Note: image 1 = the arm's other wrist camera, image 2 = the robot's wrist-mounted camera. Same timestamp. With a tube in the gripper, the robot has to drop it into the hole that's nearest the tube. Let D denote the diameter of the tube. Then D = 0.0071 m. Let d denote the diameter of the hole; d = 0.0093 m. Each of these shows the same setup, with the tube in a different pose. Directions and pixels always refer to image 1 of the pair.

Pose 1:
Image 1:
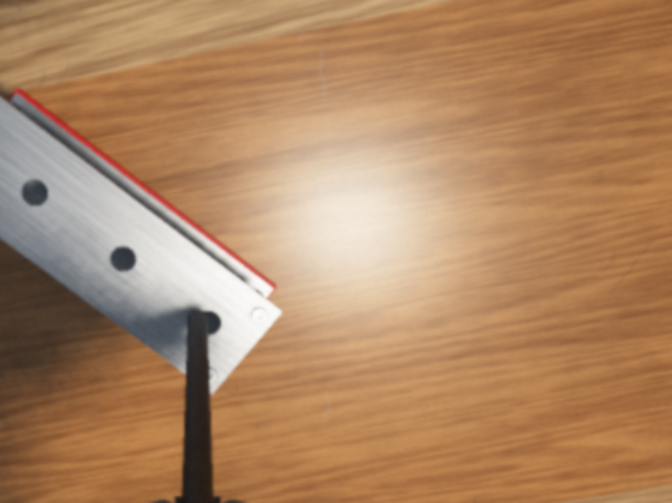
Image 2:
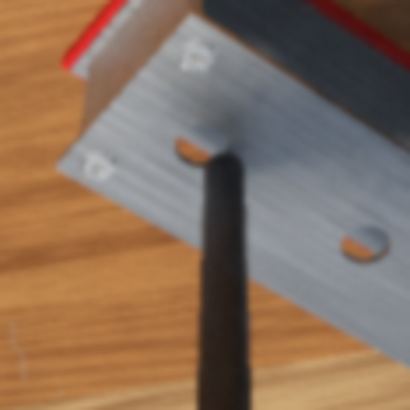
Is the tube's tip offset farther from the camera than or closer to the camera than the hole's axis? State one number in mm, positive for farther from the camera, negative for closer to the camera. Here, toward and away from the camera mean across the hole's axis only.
-2.5
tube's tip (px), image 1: [197, 318]
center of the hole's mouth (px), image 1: [208, 322]

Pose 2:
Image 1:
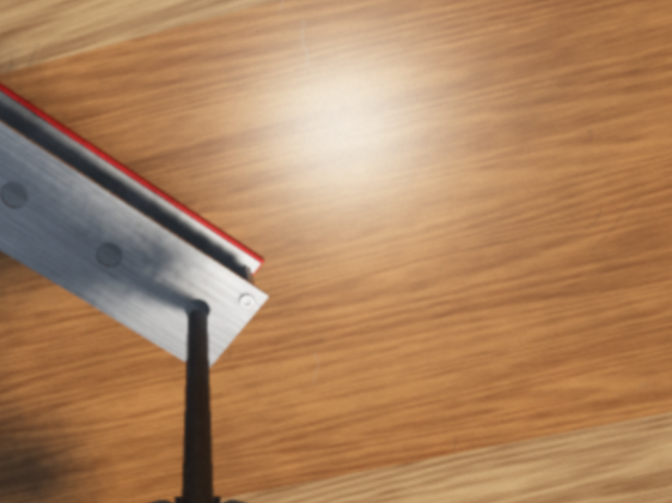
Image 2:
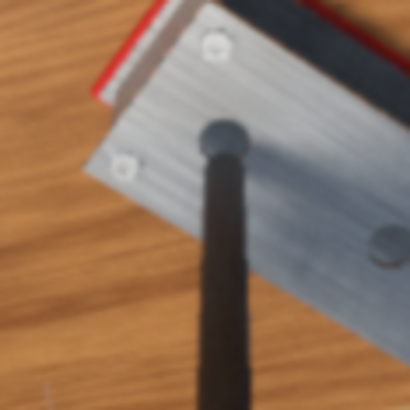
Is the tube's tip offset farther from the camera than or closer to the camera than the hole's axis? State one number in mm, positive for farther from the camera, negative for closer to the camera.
-1.1
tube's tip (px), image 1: [197, 318]
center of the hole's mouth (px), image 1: [197, 310]

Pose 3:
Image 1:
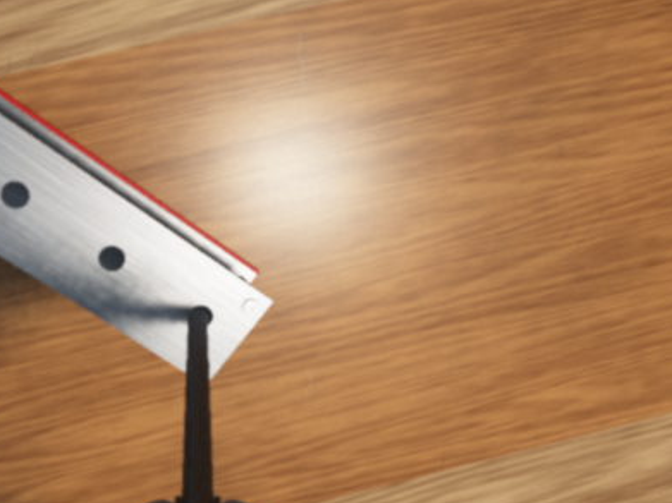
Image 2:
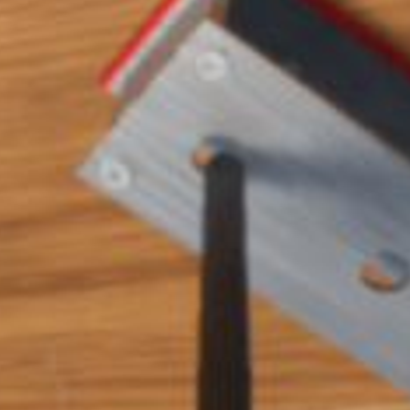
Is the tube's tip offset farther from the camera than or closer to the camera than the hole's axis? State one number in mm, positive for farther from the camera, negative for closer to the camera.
-0.9
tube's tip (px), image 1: [197, 318]
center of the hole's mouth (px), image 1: [200, 316]

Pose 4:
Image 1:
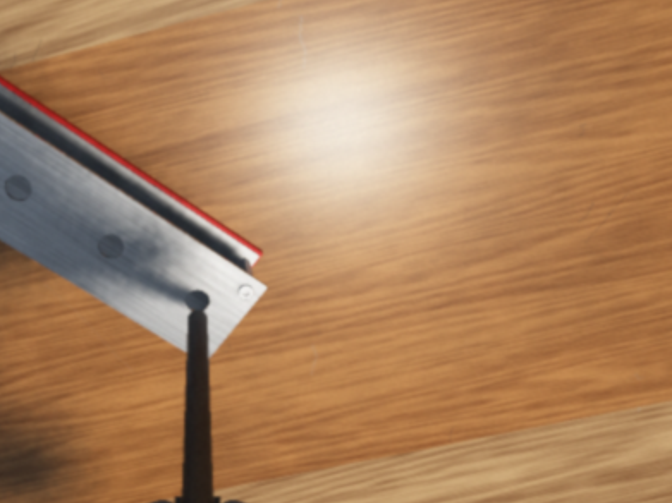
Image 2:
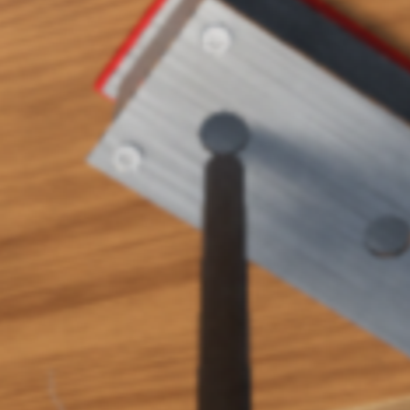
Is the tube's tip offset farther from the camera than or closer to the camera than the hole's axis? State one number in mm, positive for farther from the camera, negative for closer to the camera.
0.0
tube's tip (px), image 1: [197, 318]
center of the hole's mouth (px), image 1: [197, 300]

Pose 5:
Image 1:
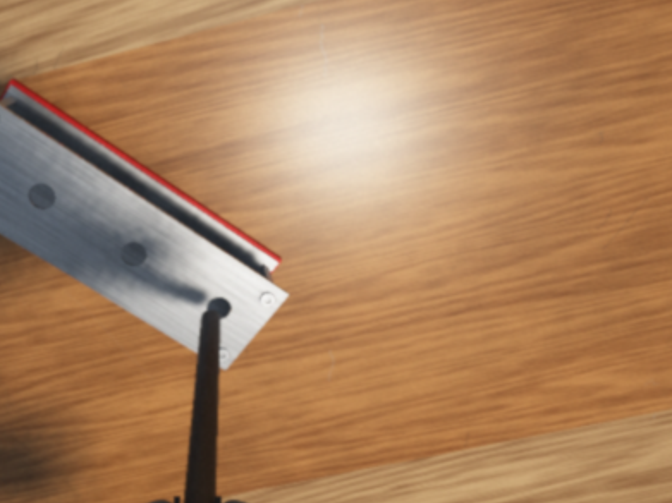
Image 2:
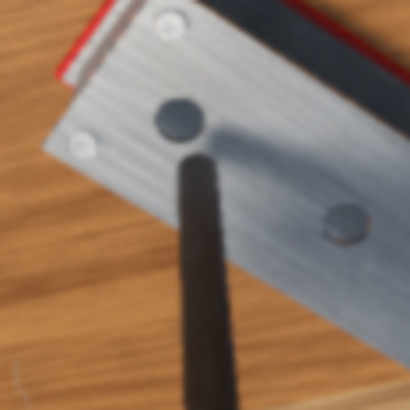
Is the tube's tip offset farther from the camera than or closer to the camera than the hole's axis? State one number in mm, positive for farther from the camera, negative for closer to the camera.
-3.1
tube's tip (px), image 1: [210, 318]
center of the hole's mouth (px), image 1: [219, 308]
